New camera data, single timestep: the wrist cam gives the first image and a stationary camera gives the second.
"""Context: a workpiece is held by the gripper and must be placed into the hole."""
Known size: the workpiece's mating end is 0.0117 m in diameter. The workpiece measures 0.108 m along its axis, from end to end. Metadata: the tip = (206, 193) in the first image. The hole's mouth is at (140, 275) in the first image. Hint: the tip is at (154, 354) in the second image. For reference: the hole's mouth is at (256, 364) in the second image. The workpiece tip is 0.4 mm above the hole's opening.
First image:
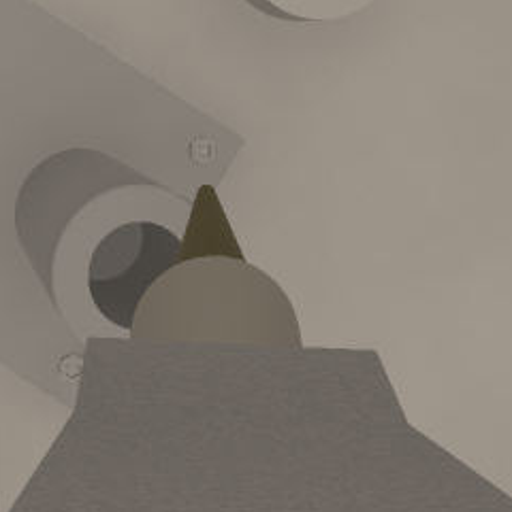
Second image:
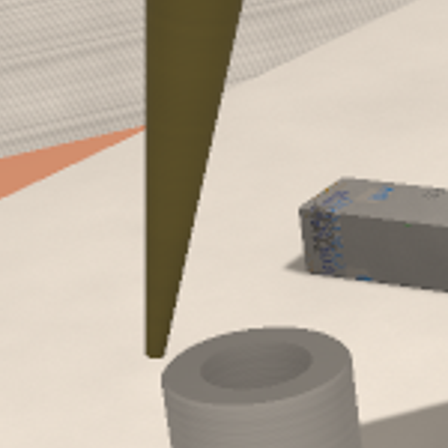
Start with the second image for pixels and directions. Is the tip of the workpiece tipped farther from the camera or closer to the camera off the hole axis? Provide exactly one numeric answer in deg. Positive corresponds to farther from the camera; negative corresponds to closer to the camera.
6

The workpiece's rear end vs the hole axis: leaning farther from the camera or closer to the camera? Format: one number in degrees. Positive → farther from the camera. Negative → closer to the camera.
-6

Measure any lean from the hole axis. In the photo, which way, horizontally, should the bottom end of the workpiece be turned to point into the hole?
Right

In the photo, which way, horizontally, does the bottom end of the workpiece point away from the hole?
Left

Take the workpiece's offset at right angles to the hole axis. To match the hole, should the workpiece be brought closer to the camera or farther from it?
Closer

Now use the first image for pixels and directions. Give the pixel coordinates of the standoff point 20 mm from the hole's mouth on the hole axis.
(161, 297)

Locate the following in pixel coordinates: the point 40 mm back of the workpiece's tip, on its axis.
(212, 301)

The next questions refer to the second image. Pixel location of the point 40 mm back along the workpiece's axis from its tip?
(189, 41)

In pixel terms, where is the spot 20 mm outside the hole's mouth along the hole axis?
(234, 206)

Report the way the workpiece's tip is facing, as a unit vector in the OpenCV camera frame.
[-0.16, 0.86, 0.48]

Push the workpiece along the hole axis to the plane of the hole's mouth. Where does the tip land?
(155, 357)

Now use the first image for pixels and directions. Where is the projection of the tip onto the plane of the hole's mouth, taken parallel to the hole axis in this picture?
(205, 193)
